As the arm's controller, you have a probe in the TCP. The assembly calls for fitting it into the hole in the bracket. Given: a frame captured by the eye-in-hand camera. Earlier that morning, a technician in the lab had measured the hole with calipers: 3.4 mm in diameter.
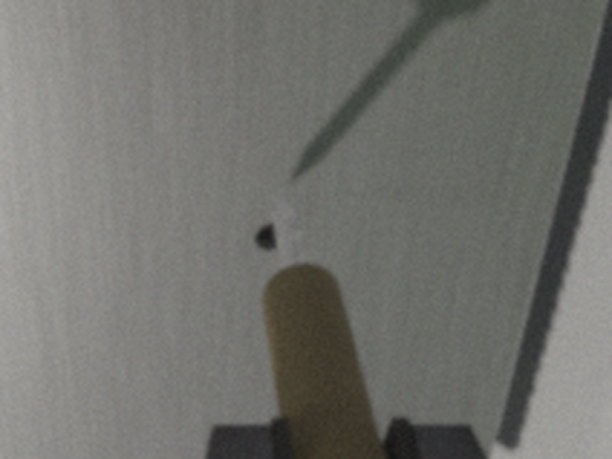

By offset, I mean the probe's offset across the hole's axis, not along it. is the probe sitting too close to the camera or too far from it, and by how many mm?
too close to the camera, 5.2 mm
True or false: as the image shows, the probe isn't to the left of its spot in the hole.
True
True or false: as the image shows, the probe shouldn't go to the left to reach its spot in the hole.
False
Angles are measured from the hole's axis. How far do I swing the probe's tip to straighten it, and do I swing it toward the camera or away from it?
12.2°, toward the camera
